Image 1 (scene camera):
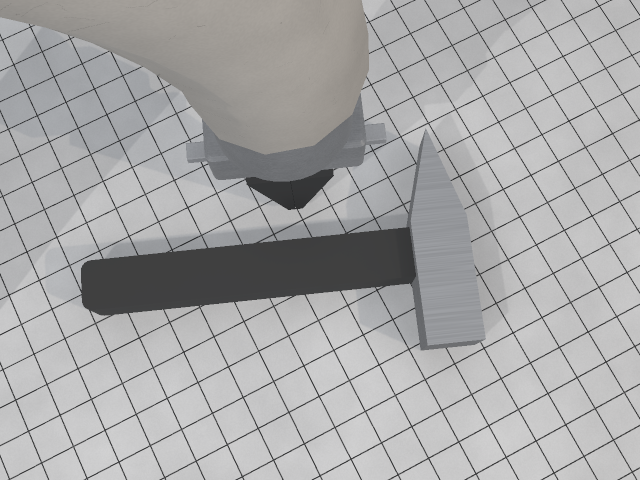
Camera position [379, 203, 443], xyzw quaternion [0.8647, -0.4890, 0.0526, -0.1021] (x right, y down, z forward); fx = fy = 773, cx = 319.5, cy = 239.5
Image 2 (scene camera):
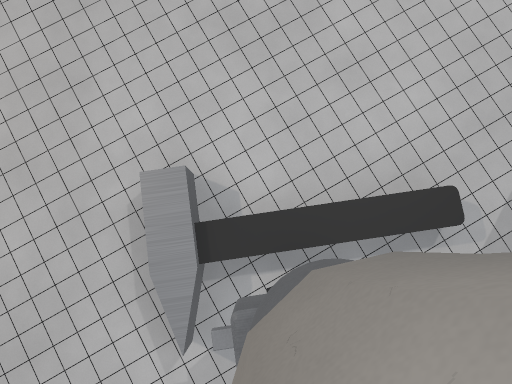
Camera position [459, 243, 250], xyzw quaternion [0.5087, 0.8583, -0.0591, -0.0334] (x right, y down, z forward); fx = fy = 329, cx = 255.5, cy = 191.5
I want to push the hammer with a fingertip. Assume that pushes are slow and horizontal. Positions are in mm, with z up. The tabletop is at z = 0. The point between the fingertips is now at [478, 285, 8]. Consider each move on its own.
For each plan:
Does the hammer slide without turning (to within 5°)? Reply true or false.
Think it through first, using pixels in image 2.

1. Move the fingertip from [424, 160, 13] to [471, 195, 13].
Center of mass: [189, 238]
Path: [180, 141] to [189, 219]
Looking along the push, its line passes 1 mm left of the center of mass.
That leaves almost no lever to turn it.
Answer: true

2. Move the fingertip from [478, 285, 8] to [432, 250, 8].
Center of mass: [189, 238]
Path: [295, 290] to [282, 210]
Looking along the push, its line passes 68 mm right of the center of mass.
Pushing on the right turns it counterclockwise.
Answer: false
